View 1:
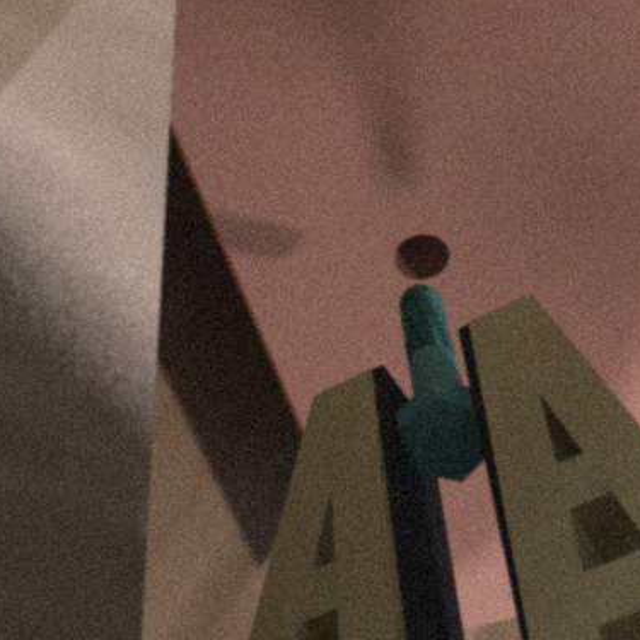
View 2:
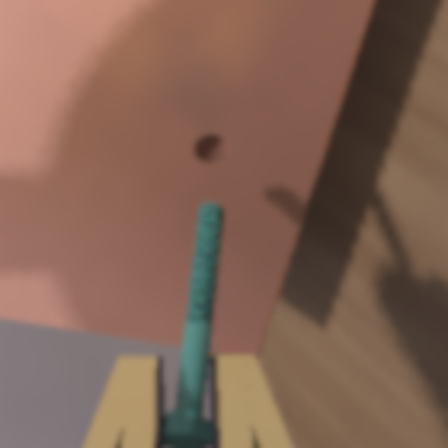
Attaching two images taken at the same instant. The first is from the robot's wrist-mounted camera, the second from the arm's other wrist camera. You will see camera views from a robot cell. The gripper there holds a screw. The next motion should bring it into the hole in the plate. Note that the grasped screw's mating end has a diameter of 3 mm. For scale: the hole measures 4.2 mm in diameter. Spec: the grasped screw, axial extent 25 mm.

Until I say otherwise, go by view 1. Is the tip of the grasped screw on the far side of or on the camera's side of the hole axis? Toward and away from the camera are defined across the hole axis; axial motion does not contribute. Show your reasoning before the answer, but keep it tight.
View 1: leading end at (420,303), hole at (421,257)
View 2: leading end at (212,208), hole at (210,148)
Let g be the gap along the axis, d the offset away from view 1's camera, and s the offset to the right in view 1
s ≈ -0.7 mm
In view 1 it looks 3.1 mm out along the axis: 0.59 g + 0.81 d = 3.1
In view 2 it looks 6.6 mm out along the axis: 0.61 g - 0.74 d - 0.3 s = 6.6
Solving: g = 8.0 mm, d = -2.0 mm
So: Camera's side
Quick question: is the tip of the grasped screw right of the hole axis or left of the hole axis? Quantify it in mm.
Left, 0.7 mm
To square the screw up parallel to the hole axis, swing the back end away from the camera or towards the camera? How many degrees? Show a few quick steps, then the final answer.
If it were straight, the screw would be seen about 38° from end-on
It's seen about 17° from end-on
Its back end leans 38 - 17 = 21° towards the camera, so its leading end points away from the camera
So: Away, 21°
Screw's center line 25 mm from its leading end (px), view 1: (447,437)
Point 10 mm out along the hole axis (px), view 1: (437,341)
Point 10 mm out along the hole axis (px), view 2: (213,205)
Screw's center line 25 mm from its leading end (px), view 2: (185,443)
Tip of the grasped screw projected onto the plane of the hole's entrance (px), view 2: (210,163)
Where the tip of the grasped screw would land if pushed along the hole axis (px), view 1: (408,236)
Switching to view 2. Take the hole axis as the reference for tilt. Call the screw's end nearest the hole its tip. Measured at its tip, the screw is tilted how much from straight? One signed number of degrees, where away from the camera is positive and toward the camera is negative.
-20°
